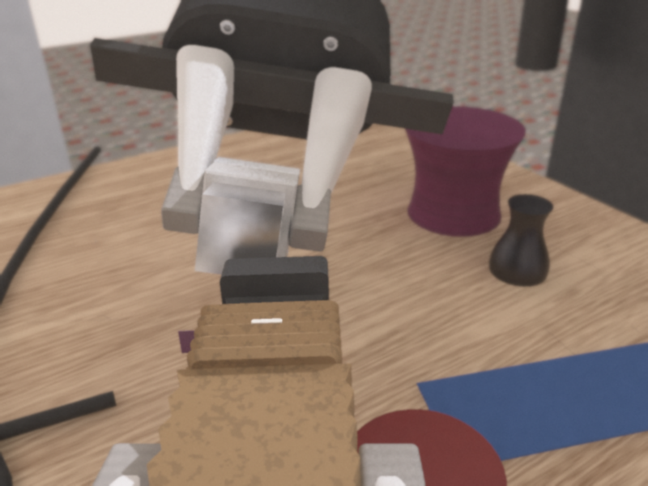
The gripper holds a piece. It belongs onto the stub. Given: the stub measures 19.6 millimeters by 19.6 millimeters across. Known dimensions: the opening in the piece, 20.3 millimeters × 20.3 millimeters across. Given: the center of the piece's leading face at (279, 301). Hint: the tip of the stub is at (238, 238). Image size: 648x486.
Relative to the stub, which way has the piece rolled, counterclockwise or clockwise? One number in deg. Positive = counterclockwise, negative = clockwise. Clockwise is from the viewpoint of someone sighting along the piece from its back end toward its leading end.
11
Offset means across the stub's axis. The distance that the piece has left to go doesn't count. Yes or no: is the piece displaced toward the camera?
No
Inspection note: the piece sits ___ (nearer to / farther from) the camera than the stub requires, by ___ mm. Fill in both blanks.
Farther from, 11.8 mm
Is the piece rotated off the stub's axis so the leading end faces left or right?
left
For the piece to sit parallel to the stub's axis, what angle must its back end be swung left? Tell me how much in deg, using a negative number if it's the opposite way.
3
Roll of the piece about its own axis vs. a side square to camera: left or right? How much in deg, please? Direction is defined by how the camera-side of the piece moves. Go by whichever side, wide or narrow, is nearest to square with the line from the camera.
left, 8°
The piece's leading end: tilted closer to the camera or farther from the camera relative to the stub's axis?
closer
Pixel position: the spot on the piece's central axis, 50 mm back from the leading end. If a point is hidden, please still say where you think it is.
(264, 454)
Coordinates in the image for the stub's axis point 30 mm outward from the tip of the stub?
(220, 278)
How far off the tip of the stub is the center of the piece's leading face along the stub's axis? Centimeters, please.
0.34 cm
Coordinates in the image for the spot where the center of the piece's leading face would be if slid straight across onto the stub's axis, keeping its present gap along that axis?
(236, 242)
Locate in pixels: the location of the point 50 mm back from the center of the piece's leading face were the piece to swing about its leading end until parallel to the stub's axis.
(263, 407)
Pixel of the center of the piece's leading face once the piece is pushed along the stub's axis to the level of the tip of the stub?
(279, 296)
